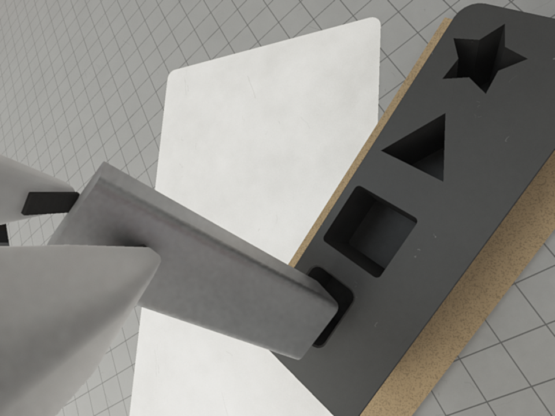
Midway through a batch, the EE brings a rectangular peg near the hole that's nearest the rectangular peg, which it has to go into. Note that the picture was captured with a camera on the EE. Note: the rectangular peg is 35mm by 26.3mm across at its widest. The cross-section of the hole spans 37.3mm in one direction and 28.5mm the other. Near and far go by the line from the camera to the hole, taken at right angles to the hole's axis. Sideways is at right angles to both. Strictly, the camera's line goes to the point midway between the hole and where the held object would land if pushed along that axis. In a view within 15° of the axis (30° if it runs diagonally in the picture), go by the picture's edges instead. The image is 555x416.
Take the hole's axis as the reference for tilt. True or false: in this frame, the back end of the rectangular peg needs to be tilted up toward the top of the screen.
False
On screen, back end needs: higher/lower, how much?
Lower, 30°
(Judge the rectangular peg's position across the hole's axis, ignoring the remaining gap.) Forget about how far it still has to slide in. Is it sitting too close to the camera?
No
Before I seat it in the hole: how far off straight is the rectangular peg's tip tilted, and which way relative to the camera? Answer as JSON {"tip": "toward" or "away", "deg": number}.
{"tip": "toward", "deg": 10}
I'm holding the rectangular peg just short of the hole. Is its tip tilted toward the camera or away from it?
Toward the camera.
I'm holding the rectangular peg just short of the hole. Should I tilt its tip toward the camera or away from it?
Away from the camera.
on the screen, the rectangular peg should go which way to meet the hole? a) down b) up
b
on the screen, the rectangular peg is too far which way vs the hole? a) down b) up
a
